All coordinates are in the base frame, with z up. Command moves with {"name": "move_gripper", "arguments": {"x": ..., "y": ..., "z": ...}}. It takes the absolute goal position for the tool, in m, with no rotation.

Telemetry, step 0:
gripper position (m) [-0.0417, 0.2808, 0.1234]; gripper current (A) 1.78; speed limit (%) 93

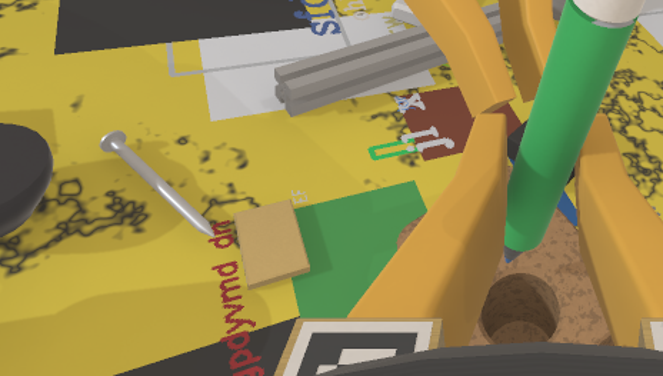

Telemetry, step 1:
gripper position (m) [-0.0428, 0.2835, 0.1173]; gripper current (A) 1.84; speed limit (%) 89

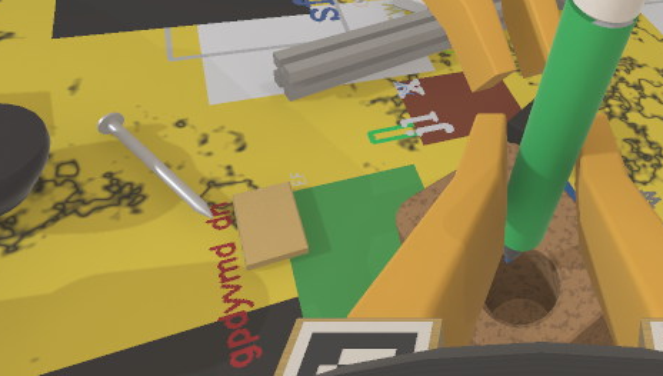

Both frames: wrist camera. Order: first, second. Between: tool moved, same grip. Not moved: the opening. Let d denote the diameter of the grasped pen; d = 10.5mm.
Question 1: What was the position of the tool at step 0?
[-0.0417, 0.2808, 0.1234]
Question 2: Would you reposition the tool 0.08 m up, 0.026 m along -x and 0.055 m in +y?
{"name": "move_gripper", "arguments": {"x": -0.0688, "y": 0.3385, "z": 0.1973}}
